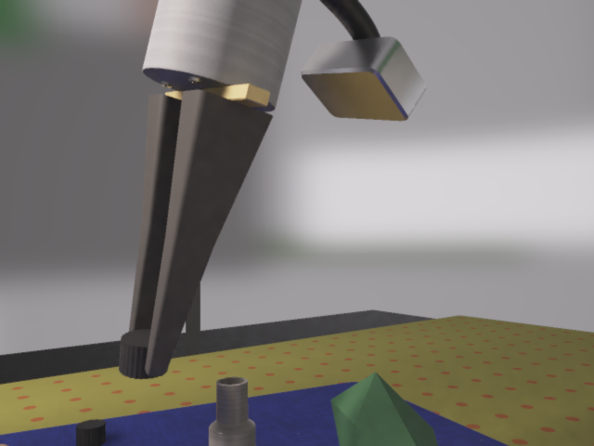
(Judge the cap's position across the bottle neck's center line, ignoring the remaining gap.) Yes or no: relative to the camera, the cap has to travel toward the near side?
No
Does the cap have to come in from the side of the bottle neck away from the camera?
No
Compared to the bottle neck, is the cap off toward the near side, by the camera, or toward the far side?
Toward the near side, 17 mm.
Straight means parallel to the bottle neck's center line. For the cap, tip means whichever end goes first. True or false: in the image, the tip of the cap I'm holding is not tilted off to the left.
False
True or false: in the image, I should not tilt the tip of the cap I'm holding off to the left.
True
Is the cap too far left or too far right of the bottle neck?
left
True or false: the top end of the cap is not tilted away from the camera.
True
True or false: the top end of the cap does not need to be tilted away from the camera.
False
